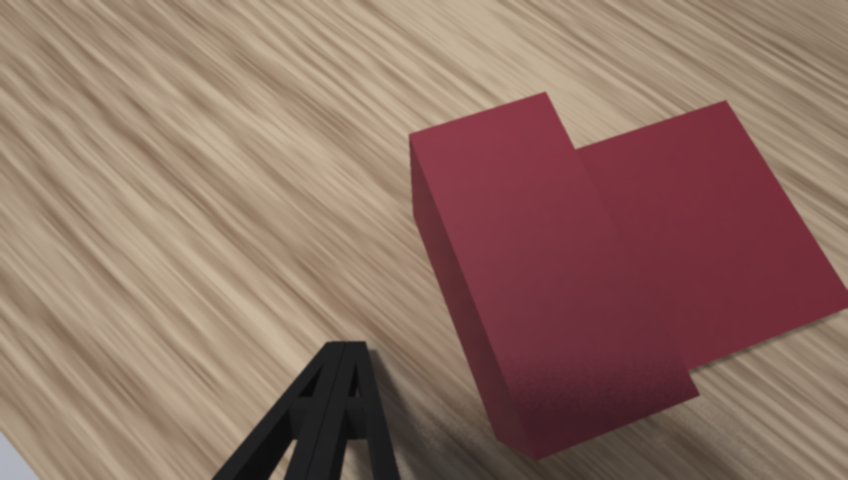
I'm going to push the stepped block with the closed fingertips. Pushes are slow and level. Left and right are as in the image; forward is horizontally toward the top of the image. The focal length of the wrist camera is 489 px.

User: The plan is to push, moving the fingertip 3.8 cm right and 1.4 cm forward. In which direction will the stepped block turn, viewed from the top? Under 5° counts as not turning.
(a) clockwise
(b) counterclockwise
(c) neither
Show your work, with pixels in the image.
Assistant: The push goes from (346, 351) to (510, 292).
In the image, it goes mostly right.
The center of mass is at (574, 266). Projected to the push's height, it's at (563, 276).
The push's line passes through the center of mass.
Pushing right, through the center of mass, slides it with almost no turn.
Answer: c

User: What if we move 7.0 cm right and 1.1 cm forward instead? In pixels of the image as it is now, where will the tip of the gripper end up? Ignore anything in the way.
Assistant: (647, 301)

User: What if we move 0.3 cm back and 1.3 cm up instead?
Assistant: (336, 360)
